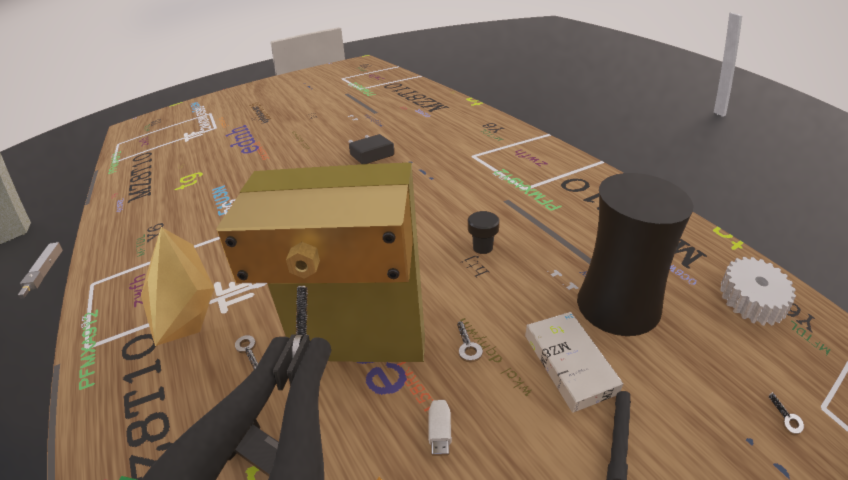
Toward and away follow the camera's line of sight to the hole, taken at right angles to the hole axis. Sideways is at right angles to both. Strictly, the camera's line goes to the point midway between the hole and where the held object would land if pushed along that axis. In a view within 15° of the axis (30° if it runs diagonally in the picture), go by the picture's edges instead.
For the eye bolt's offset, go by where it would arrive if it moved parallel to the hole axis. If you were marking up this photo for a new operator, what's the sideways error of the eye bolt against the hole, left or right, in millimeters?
Right, 3.2 mm

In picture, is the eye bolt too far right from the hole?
Yes

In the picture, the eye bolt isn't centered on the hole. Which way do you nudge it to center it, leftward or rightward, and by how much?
Leftward, 3.2 mm

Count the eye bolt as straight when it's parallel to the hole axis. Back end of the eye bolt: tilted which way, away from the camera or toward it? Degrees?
Away from the camera, 29°

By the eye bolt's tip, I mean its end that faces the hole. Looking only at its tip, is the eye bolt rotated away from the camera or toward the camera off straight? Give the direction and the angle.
Toward the camera, 29°

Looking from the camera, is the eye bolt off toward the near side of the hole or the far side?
Near side

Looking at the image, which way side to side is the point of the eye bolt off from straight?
Left

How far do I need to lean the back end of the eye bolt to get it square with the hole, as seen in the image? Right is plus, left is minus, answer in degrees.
-17°
